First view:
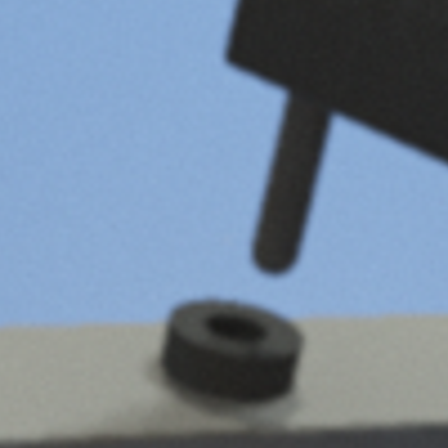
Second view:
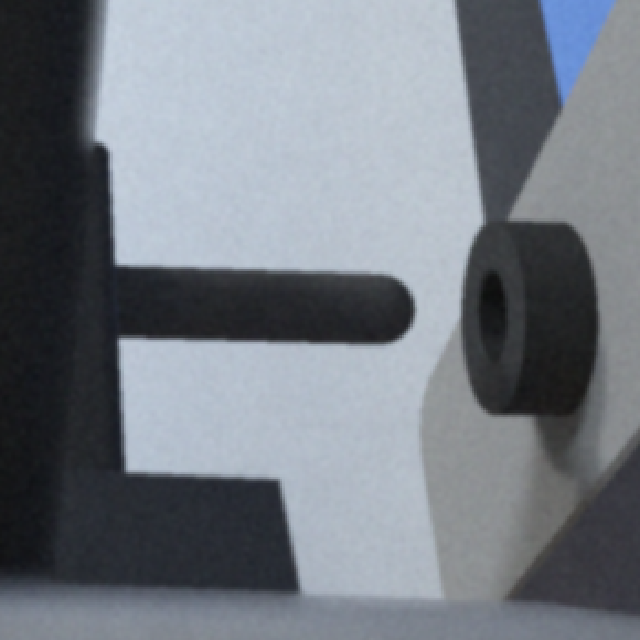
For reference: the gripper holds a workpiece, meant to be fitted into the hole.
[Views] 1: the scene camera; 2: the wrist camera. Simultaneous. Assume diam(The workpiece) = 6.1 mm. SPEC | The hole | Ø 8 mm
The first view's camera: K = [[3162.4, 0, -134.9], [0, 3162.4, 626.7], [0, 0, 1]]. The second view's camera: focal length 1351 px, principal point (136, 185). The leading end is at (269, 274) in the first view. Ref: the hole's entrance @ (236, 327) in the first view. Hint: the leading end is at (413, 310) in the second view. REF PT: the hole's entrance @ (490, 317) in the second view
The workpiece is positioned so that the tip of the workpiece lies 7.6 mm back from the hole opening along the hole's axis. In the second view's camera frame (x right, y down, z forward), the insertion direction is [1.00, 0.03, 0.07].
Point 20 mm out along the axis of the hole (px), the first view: (268, 176)
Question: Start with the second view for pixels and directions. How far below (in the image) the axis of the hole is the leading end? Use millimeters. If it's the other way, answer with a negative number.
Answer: -0.4
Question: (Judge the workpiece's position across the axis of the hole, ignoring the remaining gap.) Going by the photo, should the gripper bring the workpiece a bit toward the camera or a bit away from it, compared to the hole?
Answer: A bit away from the camera, 2.7 mm.
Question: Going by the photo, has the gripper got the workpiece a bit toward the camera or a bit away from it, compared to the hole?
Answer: A bit toward the camera, 2.7 mm.
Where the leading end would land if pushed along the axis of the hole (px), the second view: (501, 312)
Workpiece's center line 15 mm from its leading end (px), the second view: (238, 305)
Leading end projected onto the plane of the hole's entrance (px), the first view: (257, 330)
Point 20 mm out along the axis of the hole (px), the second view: (263, 311)
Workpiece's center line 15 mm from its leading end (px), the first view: (297, 159)
